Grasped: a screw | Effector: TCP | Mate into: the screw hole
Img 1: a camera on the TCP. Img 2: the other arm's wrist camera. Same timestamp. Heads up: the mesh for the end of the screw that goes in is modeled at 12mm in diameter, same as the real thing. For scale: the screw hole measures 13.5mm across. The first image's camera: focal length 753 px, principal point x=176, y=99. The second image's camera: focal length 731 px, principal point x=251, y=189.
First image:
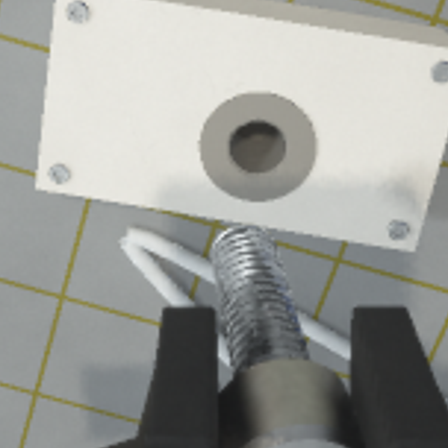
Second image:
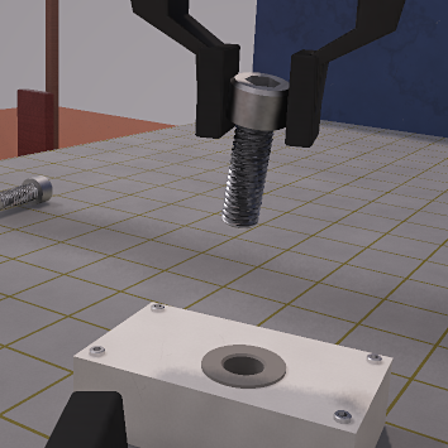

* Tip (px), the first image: x=243, y=248
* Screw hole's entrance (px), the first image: x=257, y=148
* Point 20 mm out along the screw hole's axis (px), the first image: x=261, y=182
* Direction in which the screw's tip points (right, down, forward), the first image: [-0.07, -0.46, 0.89]
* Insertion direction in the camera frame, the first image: [0.06, -0.30, 0.95]
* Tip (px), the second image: x=239, y=220
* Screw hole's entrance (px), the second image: x=243, y=363
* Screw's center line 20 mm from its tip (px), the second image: x=249, y=162
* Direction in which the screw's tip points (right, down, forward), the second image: [-0.15, 0.89, 0.43]
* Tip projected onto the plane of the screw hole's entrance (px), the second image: x=230, y=361
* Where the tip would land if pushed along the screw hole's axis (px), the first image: x=238, y=148
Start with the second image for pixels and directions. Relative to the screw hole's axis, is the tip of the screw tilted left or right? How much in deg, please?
5 degrees left
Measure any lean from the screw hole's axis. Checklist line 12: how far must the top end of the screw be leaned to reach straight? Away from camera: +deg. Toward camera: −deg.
11°
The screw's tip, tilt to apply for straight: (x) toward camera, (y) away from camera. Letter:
x
